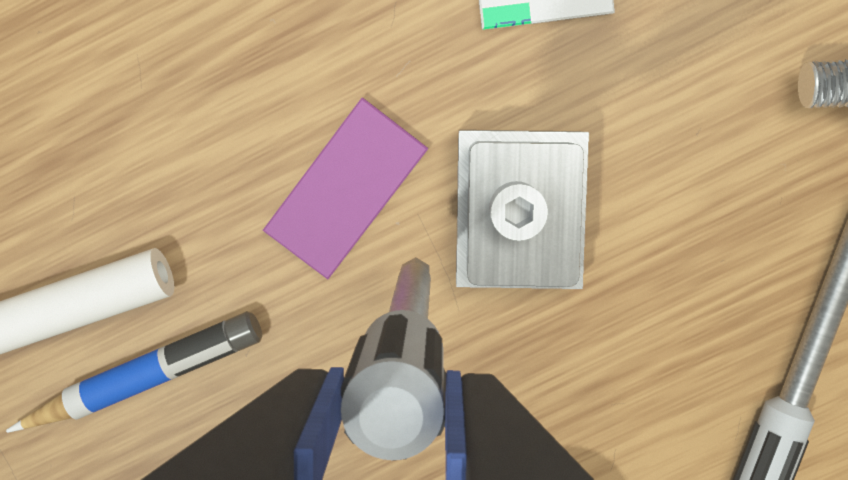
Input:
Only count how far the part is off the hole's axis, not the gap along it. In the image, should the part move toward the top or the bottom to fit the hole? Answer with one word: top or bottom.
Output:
top
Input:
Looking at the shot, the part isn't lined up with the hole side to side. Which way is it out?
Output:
Left
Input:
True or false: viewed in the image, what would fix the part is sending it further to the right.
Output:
True
